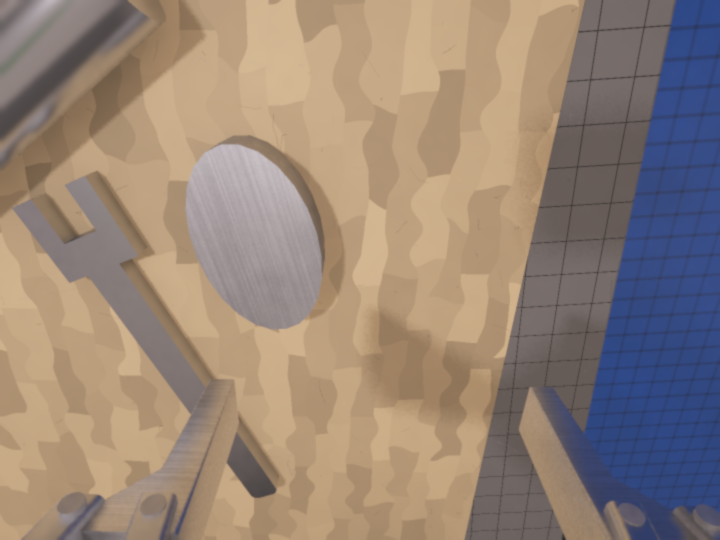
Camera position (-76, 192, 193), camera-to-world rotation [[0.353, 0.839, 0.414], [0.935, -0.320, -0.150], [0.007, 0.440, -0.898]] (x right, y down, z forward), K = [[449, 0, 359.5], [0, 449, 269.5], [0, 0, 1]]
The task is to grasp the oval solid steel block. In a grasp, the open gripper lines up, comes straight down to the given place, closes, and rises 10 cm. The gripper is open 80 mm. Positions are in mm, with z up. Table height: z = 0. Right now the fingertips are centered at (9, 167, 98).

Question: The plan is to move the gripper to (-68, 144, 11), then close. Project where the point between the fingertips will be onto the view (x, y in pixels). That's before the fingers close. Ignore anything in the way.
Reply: (248, 120)

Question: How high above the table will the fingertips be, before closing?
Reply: 11 mm

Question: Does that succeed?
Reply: No.

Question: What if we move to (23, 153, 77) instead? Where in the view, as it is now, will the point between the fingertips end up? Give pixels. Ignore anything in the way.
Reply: (352, 402)

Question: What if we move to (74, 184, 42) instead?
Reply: (462, 409)

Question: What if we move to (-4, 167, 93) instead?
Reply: (364, 359)

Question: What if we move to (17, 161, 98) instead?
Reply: (372, 431)
